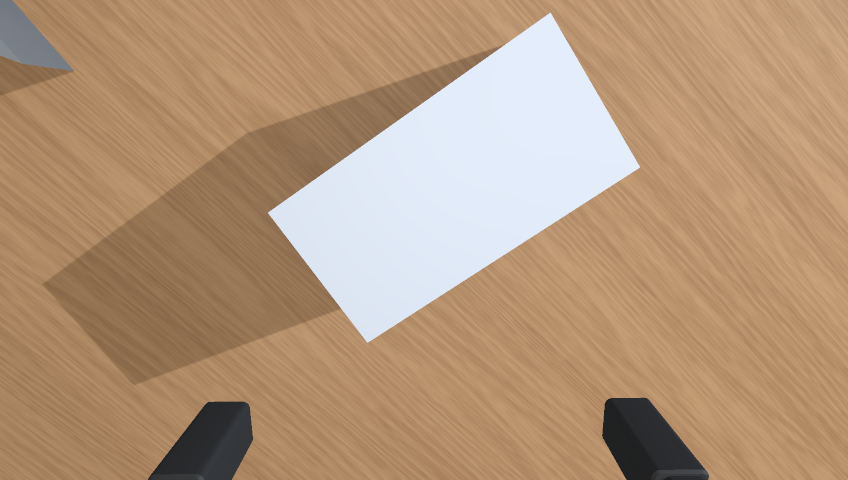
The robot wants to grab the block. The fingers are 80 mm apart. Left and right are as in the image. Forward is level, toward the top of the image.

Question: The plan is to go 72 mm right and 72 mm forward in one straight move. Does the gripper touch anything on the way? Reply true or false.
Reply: false
